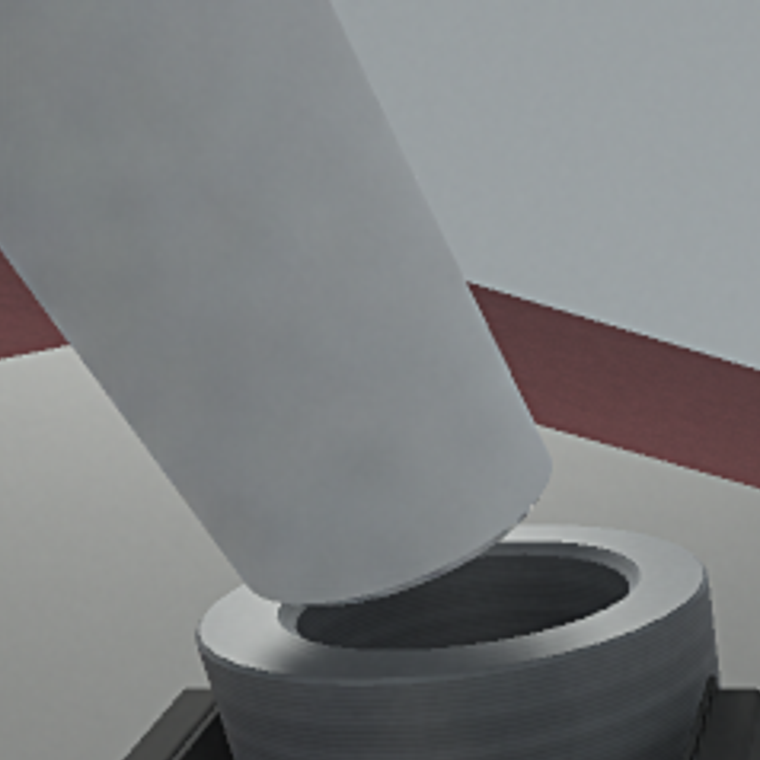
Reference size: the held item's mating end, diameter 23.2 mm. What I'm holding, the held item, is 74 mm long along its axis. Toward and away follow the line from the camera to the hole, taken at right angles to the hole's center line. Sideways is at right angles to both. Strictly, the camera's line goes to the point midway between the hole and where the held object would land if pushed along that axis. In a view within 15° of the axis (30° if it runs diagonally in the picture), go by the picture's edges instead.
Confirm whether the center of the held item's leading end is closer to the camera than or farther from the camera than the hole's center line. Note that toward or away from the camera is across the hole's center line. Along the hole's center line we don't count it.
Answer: closer
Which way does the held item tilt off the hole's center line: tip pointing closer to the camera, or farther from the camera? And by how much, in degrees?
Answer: 9° farther
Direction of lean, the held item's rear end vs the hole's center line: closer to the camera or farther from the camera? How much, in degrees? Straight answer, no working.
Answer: 9° closer
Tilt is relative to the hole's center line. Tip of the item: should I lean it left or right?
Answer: Left.
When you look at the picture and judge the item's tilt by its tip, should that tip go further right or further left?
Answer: The tip should go further left.
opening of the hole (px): (467, 588)
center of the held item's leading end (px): (408, 523)
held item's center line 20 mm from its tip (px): (246, 253)
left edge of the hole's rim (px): (292, 611)
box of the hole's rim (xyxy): [293, 544, 626, 644]
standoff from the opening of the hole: 0.69 cm
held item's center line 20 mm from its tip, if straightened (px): (340, 230)
